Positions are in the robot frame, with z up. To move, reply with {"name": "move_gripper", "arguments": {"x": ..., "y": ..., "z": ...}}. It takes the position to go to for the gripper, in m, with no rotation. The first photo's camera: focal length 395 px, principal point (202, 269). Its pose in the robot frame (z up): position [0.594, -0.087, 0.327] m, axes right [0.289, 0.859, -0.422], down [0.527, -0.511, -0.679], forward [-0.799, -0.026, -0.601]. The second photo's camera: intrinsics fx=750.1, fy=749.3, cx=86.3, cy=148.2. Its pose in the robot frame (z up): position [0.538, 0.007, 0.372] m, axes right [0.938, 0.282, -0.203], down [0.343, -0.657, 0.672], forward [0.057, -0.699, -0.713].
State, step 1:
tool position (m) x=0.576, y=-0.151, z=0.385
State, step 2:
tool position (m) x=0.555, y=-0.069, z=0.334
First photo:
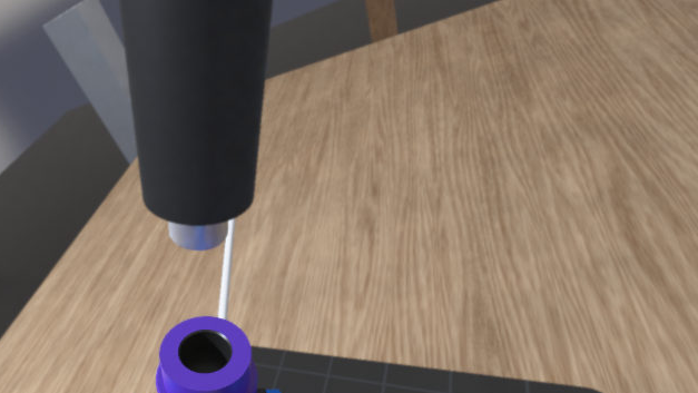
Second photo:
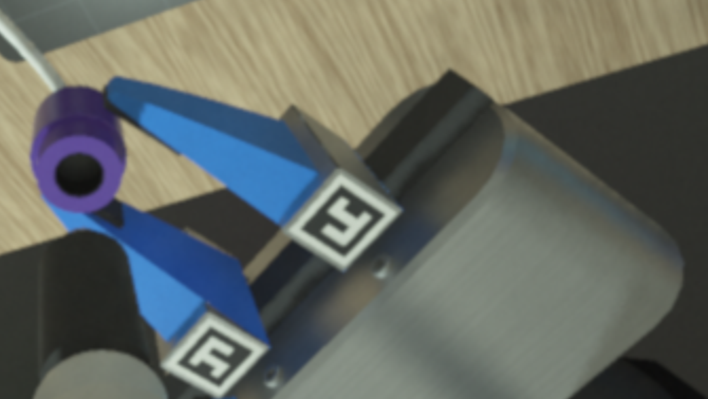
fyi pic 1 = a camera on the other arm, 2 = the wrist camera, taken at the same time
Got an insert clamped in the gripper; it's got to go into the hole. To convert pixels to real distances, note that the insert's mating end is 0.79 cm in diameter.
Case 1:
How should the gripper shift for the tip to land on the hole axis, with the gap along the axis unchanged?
{"name": "move_gripper", "arguments": {"x": 0.555, "y": -0.069, "z": 0.334}}
